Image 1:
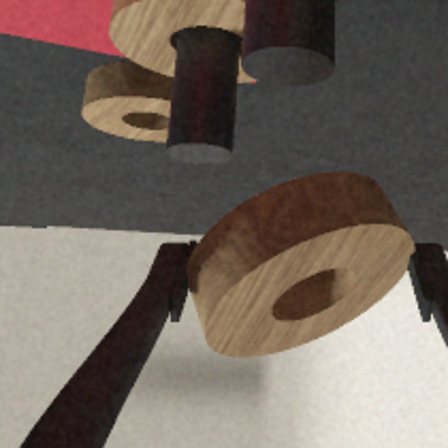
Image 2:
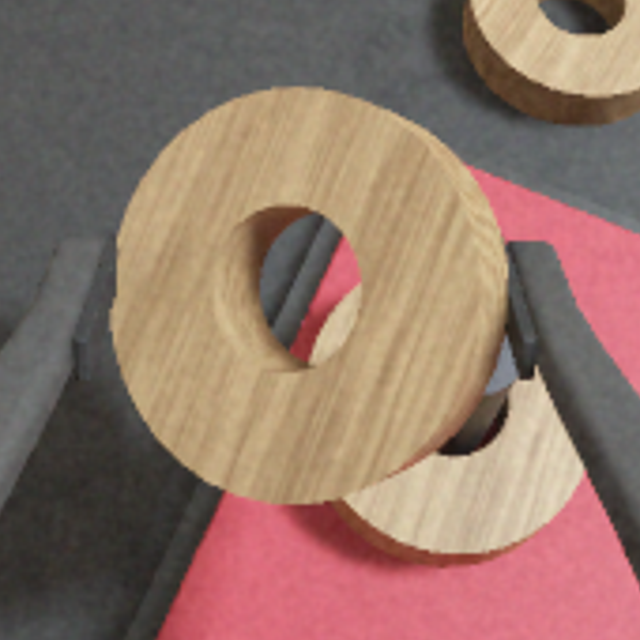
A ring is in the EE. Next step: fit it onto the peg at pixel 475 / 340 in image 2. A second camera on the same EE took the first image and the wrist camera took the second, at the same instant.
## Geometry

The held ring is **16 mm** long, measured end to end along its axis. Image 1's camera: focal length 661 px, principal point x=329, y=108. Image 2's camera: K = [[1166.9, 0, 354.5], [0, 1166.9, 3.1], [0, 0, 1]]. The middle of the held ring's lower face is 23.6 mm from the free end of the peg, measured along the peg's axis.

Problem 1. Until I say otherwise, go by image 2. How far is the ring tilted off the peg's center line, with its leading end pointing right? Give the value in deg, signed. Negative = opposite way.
17
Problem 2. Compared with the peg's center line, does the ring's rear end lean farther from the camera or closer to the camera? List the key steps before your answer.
Leading end at x=328, y=287
10 mm back along its center line: x=302, y=287
If it were straight, that would be at x=330, y=263
The difference has a component of 28.1 px closer to the camera
At about 6.68 px/mm, that's 28.1 / 6.68 = 4.2 mm
Its rear end leans asin(4.2 / 10) = 25° that way, so its leading end points farther from the camera
Final answer: Closer
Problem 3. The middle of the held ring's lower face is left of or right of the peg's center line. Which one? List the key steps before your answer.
Leading end at x=328, y=287, peg at x=475, y=340
Gap along the axis ≈ 23.6 mm
Pushed straight on, it lands at x=323, y=337
Its miss has a component of 147.5 px left
Scale that way ≈ 5.96 px/mm
Offset = 147.5 / 5.96 = 24.7 mm
Final answer: Left
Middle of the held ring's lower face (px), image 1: x=290, y=242
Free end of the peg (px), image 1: x=199, y=154
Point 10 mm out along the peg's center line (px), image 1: x=196, y=189
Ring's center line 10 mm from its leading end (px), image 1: x=305, y=274
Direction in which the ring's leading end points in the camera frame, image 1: [-0.41, -0.69, 0.60]
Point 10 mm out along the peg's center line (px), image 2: x=483, y=320
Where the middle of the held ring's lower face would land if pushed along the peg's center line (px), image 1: x=293, y=156
